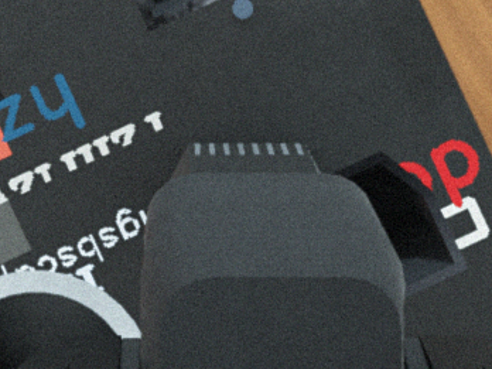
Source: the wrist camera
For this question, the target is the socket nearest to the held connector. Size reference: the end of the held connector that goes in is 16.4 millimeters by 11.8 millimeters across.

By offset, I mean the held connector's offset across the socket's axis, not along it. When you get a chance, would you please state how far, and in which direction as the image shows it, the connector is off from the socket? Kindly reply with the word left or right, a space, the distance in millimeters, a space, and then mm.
left 8.7 mm

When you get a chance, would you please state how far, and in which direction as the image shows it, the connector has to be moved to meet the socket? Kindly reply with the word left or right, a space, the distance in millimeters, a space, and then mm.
right 8.7 mm

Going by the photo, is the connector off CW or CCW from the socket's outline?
It's off 25° CW.

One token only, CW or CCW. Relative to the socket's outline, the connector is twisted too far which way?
CW

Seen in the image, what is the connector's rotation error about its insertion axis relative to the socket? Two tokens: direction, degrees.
clockwise 25

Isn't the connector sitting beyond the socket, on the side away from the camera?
No

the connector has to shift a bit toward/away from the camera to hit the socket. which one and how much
away, 7.0 mm
